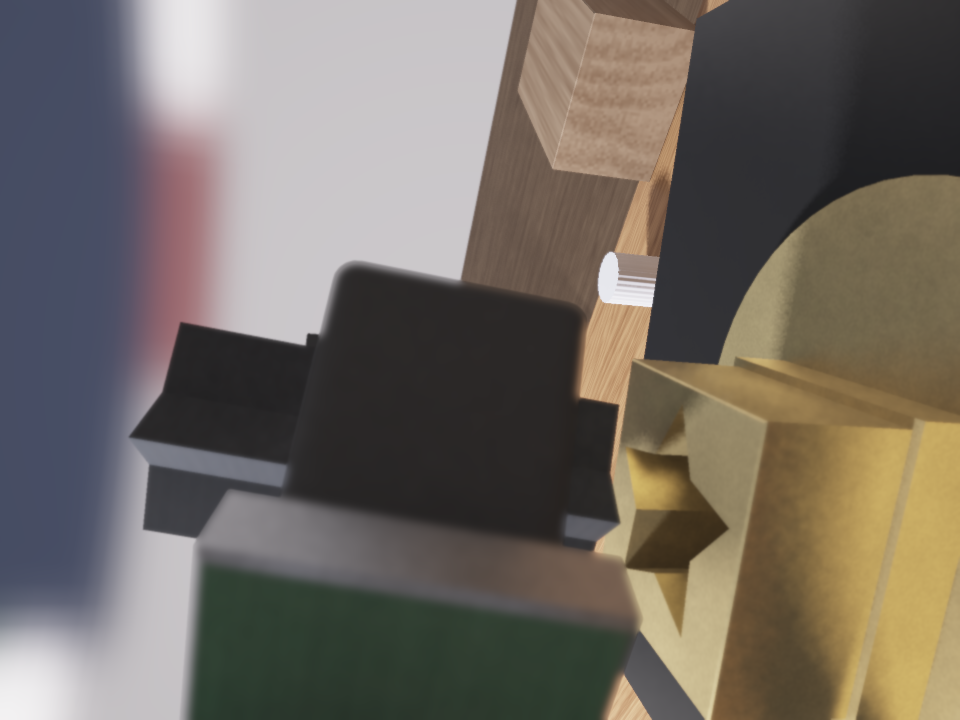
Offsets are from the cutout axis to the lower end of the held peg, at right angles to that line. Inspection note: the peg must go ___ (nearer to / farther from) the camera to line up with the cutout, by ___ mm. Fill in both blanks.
Nearer to, 7.7 mm
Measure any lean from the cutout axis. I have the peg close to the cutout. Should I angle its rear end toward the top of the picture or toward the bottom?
Bottom
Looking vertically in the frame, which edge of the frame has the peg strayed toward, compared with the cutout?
The top edge
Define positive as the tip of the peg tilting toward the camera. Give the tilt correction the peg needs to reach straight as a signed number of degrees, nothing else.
-6
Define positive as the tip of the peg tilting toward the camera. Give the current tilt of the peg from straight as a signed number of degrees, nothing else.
6
